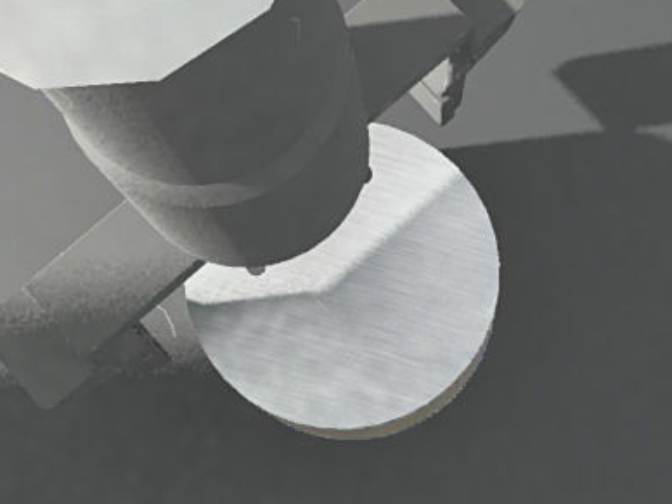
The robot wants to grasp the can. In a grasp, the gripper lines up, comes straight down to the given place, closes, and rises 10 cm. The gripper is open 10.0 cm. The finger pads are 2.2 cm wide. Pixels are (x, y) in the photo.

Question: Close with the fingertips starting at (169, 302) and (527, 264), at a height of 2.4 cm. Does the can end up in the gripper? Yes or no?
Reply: Yes
